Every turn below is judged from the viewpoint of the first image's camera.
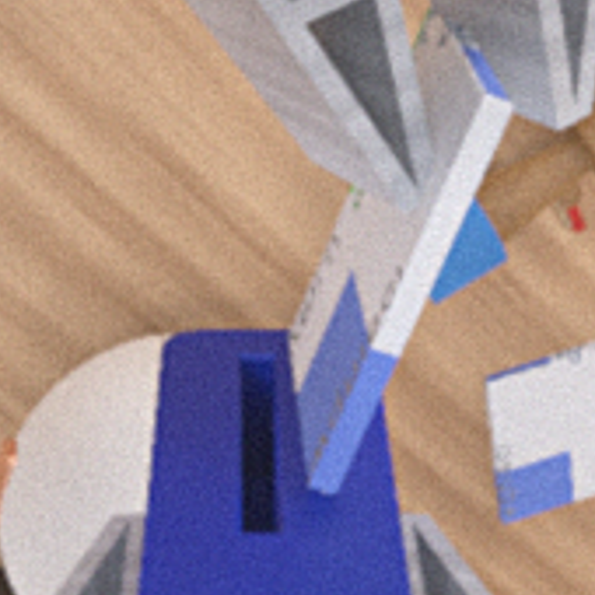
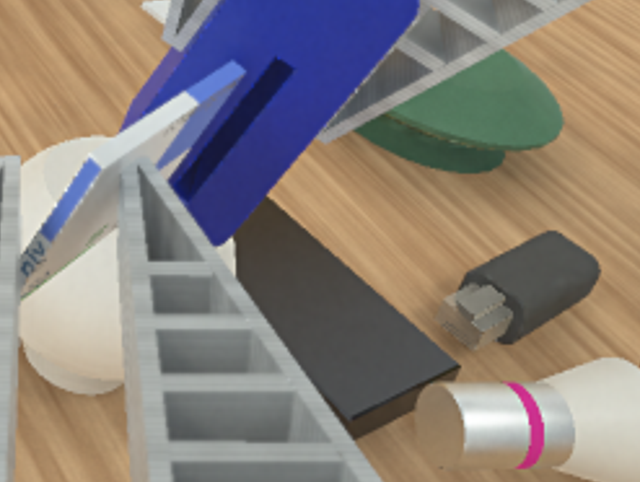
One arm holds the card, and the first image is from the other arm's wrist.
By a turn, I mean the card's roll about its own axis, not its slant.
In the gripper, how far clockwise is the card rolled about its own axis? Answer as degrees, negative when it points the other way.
31
